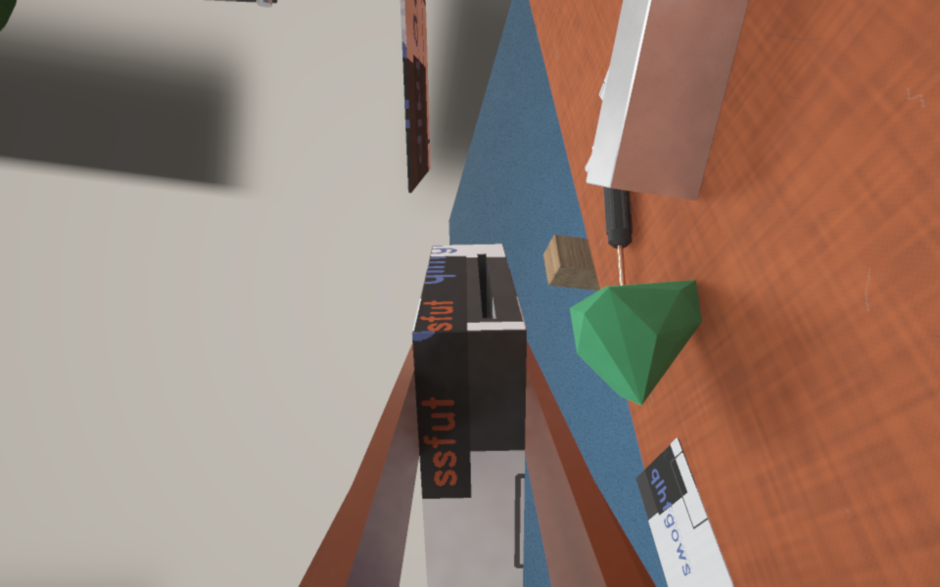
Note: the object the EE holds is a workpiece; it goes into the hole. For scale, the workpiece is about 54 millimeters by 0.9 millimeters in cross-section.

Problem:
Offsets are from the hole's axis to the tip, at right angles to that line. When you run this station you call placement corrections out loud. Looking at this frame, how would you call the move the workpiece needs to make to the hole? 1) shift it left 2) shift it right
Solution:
2

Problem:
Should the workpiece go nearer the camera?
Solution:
Yes
